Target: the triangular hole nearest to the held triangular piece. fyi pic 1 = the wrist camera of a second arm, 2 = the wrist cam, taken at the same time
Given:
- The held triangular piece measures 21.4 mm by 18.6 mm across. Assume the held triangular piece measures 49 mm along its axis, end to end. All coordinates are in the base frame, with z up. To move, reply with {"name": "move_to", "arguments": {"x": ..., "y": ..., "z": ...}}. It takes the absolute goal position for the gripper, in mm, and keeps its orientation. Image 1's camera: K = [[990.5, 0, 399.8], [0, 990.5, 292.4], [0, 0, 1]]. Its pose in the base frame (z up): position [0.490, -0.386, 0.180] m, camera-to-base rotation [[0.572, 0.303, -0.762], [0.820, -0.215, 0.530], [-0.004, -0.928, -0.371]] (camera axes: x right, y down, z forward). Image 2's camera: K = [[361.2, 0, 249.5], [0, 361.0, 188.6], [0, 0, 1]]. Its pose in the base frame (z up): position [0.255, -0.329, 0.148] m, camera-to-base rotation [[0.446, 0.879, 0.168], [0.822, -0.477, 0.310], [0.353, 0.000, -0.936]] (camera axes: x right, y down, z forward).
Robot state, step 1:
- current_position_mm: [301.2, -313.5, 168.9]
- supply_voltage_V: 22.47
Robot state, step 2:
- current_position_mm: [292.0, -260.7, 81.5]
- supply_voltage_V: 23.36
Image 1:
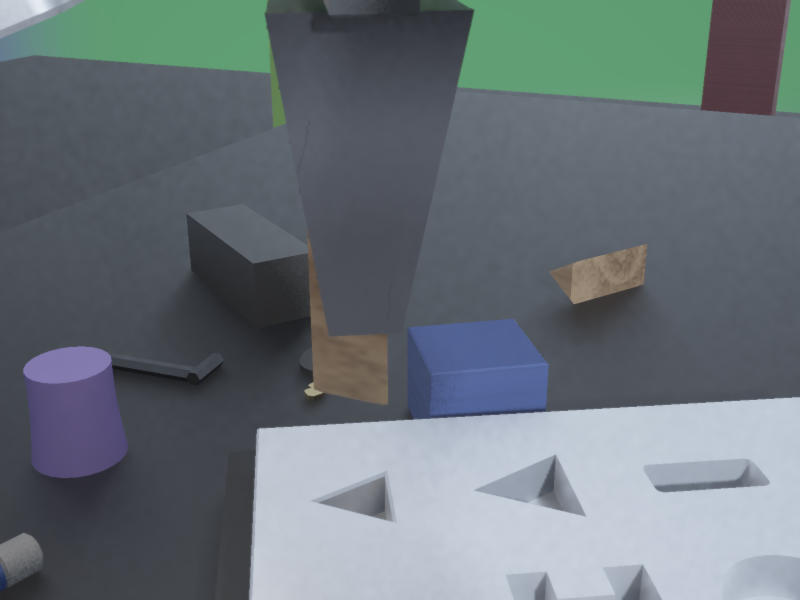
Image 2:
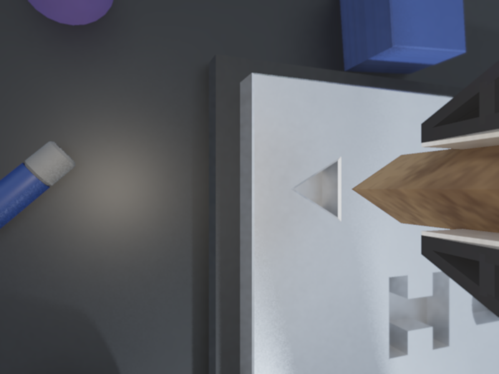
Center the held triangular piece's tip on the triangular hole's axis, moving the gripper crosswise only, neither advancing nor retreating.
{"name": "move_to", "arguments": {"x": 292.2, "y": -260.3, "z": 81.5}}

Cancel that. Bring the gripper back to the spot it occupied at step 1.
{"name": "move_to", "arguments": {"x": 301.2, "y": -313.5, "z": 168.9}}

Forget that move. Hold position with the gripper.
{"name": "move_to", "arguments": {"x": 292.0, "y": -260.7, "z": 81.5}}
